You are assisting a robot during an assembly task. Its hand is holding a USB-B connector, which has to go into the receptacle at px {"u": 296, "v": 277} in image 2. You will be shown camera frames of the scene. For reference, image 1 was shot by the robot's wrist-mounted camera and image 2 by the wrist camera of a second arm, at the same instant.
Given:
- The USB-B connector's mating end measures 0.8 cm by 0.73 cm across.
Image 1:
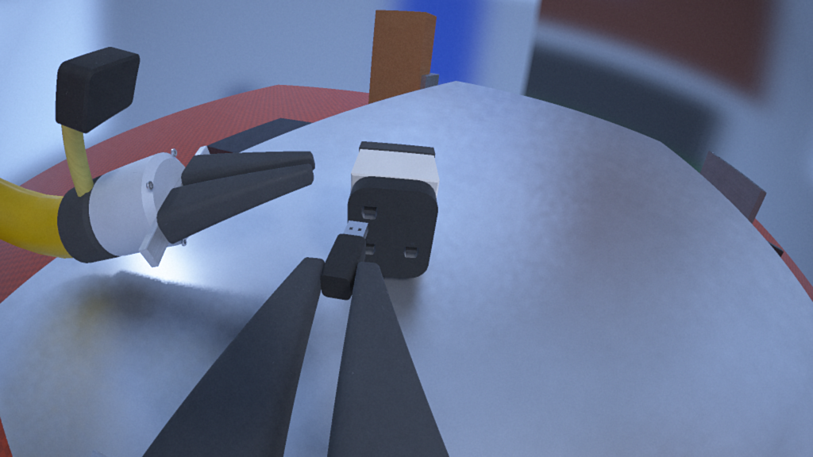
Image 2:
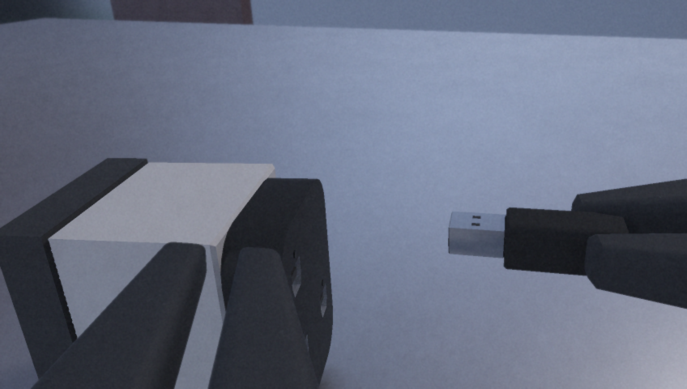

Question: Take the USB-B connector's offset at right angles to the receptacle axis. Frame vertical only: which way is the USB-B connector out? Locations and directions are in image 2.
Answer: Toward the top
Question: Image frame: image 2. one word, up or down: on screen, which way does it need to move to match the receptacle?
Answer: down
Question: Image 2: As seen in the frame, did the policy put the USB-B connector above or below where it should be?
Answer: Above
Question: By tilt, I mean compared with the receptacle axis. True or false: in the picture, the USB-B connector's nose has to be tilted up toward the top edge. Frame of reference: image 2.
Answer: False
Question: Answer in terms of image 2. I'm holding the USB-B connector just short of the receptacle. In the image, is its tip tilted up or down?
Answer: Up
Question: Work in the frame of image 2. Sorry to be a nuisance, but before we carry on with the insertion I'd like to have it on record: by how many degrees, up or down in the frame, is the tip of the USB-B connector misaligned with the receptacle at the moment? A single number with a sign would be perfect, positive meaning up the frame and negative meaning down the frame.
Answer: +3°
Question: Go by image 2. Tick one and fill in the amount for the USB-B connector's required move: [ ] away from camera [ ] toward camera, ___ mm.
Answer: Away from camera, 8.6 mm
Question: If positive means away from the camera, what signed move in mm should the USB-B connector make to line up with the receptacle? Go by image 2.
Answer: +8.6 mm
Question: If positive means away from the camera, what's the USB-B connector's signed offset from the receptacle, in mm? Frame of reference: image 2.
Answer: -8.6 mm
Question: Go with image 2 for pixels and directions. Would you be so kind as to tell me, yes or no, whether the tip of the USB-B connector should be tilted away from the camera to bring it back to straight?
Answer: No
